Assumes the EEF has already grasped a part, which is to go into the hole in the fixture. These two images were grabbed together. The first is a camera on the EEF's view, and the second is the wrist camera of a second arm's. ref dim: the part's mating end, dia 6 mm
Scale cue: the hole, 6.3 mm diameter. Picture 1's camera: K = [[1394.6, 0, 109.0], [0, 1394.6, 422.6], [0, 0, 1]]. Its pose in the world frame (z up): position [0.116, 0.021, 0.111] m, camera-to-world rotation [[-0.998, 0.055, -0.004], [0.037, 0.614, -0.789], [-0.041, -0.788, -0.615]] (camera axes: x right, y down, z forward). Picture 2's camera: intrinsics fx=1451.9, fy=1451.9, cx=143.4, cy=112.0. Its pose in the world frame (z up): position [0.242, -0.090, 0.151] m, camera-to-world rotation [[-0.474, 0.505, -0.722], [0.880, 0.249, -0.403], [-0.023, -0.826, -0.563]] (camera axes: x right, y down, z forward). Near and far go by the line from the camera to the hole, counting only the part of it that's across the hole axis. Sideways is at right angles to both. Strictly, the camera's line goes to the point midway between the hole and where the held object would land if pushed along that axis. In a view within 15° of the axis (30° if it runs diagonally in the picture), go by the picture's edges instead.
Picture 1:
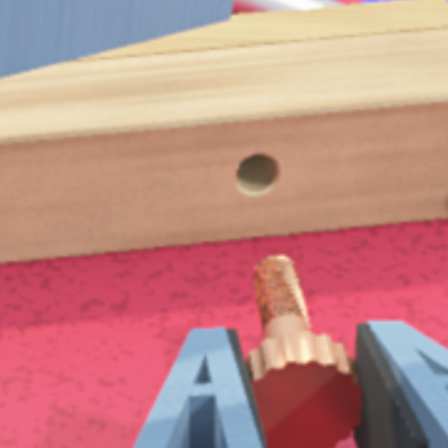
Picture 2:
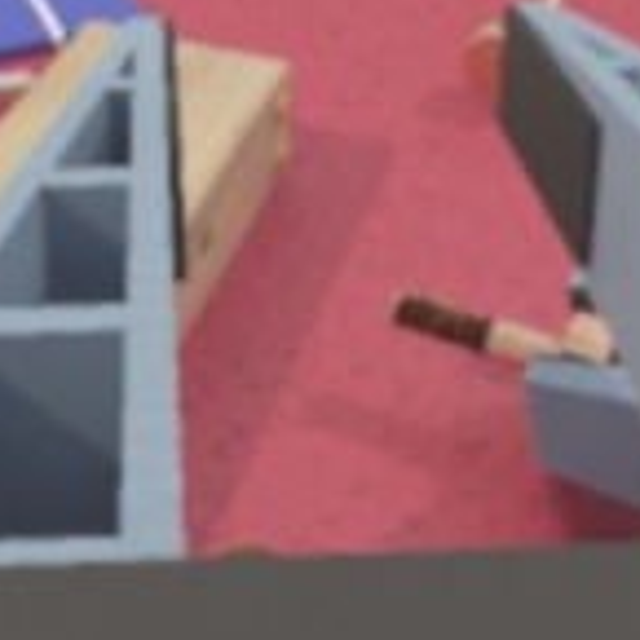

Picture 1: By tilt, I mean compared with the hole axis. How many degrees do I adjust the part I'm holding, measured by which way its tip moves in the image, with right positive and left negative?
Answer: -6°
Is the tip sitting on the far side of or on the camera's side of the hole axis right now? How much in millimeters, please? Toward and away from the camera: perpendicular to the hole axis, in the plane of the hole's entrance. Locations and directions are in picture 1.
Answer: 3.1 mm to the camera's side
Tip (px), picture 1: (274, 273)
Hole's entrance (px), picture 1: (257, 174)
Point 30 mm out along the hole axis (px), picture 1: (304, 280)
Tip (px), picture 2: (397, 305)
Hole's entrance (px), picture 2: (205, 246)
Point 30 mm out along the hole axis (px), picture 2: (401, 295)
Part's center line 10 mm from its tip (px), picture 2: (465, 329)
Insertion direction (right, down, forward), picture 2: [-0.92, -0.20, 0.34]
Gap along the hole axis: 30.3 mm
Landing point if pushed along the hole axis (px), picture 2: (195, 254)
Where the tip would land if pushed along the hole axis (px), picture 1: (229, 166)
